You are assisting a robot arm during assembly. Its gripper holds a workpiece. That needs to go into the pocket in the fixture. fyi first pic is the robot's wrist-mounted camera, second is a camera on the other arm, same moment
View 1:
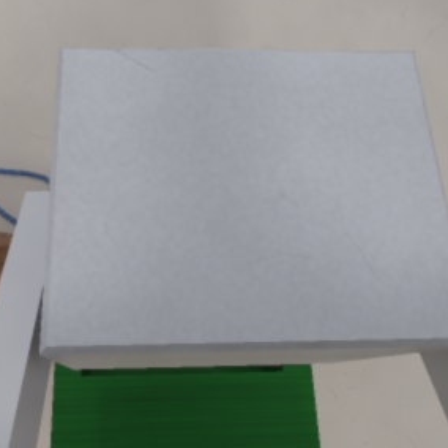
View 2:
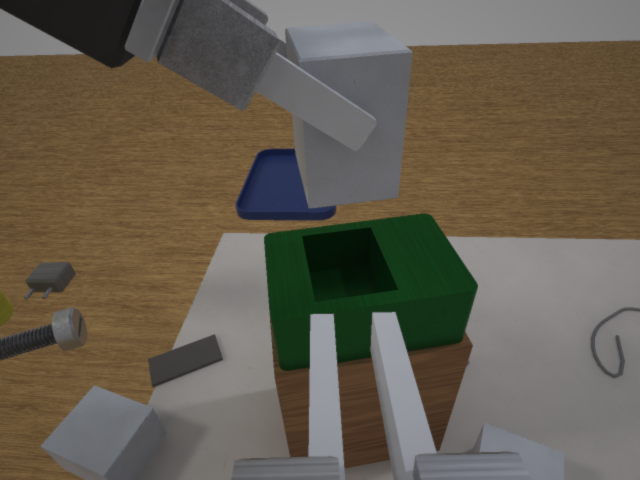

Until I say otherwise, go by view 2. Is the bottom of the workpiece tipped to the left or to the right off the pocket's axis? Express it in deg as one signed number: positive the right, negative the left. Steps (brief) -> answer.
Bottom at (342, 175)
50 mm back along its center line: (341, 56)
If it were straight, that would be at (341, 56)
The difference has a component of 0.3 px to the right
At about 2.7 px/mm, that's 0.3 / 2.7 = 0.1 mm
Its top leans asin(0.1 / 50) = 0° that way
Final answer: 0
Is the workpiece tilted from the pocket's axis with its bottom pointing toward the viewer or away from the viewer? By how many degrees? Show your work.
If it were straight, the workpiece would be seen about 61° from end-on
It's seen about 60° from end-on
Its top leans 61 - 60 = 1° toward the viewer, so its bottom points away from the viewer
Final answer: Away, 1°
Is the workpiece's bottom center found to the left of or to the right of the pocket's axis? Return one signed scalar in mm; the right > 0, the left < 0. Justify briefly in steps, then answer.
Bottom at (342, 175), pocket at (345, 260)
Gap along the axis ≈ 51.5 mm
Pushed straight in, it lands at (342, 261)
Its miss has a component of 3.3 px to the left
Scale that way ≈ 1.89 px/mm
Offset = 3.3 / 1.89 = 1.7 mm
Final answer: -1.7
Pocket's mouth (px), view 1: (180, 290)
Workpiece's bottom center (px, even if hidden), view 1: (199, 263)
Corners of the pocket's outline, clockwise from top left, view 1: (86, 215), (268, 214), (283, 371), (81, 376)
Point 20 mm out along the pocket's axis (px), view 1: (186, 279)
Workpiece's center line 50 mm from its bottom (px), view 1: (242, 196)
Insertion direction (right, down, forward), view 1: [-0.06, 0.45, 0.89]
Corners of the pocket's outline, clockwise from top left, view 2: (301, 236), (370, 227), (398, 289), (315, 302)
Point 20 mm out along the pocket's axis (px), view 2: (345, 230)
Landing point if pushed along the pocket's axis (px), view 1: (180, 297)
